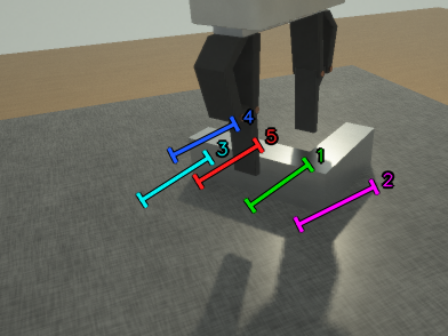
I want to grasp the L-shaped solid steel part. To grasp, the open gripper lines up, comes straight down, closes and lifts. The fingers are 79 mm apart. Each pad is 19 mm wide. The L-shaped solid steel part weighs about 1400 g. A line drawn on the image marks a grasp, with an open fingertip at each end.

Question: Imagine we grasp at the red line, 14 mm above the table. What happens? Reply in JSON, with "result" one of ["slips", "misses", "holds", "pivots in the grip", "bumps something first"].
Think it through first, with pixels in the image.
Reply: Open fingertips: [198, 181] and [258, 145]
Way in: clear.
The fingers overlap it by 21 mm from their tips.
Width at the pads: 27 mm
Once gripped, the pads press on it head-on.
Weight: about 1400 g
Center of mass: [290, 163], 52 mm horizontally from the middle of where it's gripped
That's more twist than the pads can resist.
Answer: {"result": "pivots in the grip"}
